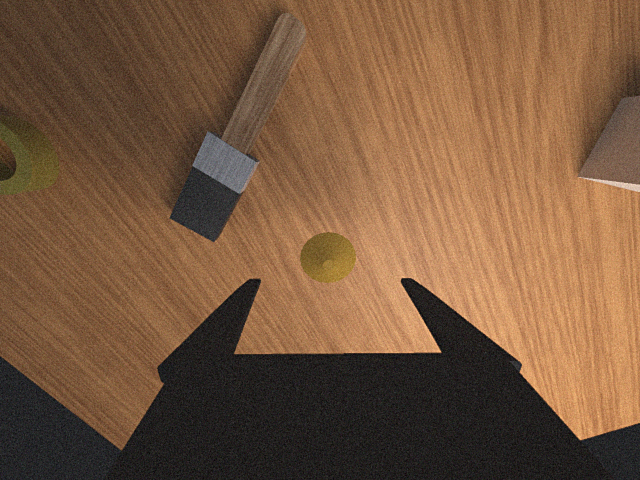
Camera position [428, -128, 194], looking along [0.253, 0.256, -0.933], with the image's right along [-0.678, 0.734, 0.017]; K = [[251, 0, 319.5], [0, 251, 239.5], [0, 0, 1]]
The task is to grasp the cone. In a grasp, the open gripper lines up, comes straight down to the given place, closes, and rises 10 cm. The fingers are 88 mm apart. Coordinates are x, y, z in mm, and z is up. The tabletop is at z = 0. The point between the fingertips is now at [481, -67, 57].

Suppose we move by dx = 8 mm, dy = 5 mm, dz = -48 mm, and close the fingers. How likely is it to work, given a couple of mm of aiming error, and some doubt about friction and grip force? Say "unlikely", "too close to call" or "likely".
unlikely

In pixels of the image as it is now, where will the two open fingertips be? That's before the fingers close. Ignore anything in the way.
[271, 259] and [378, 259]

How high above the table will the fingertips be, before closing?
8 mm
